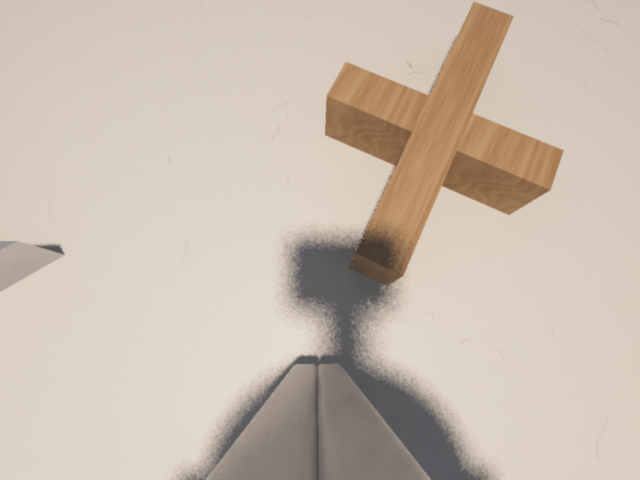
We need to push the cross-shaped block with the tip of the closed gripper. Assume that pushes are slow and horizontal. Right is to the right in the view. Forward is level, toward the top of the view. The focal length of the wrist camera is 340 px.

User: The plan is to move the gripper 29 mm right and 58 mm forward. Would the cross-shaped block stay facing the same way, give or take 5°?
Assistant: Yes.
